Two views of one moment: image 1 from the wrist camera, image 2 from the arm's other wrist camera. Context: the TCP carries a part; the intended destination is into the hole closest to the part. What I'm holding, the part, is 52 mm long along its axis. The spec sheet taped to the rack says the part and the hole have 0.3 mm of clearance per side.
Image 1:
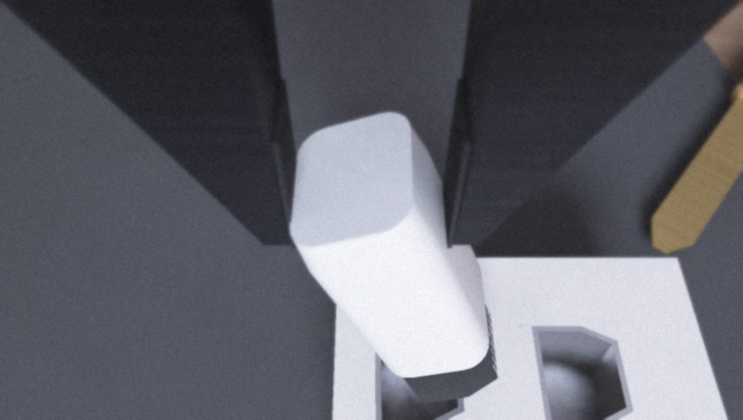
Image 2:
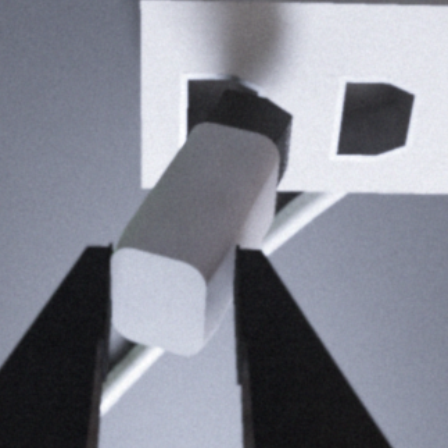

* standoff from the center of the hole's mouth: 7.3 mm
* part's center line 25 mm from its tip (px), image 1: [416, 283]
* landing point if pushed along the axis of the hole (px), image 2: [255, 112]
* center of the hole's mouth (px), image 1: [418, 374]

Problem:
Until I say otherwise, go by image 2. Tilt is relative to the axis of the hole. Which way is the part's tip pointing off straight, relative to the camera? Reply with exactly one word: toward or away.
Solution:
away
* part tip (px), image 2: [257, 133]

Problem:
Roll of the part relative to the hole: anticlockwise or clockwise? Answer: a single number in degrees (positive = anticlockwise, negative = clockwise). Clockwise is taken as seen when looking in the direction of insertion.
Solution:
0
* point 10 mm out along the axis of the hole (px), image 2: [222, 147]
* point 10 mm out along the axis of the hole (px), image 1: [421, 353]
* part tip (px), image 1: [457, 352]
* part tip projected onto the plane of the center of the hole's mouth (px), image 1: [453, 368]

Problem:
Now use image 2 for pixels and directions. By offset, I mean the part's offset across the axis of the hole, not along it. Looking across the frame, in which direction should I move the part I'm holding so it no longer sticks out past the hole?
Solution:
To the left.

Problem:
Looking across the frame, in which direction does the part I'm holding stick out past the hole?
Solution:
To the right.

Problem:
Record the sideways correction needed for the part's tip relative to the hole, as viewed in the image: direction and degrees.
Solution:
Left, 20°

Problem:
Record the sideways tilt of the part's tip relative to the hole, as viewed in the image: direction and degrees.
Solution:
Right, 20°

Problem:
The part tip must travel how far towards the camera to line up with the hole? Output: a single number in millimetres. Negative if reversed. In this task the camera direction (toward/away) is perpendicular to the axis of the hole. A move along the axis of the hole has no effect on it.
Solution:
-0.6

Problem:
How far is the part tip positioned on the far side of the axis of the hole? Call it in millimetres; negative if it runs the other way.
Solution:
-0.6
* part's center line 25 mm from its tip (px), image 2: [214, 206]
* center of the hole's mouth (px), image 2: [221, 117]
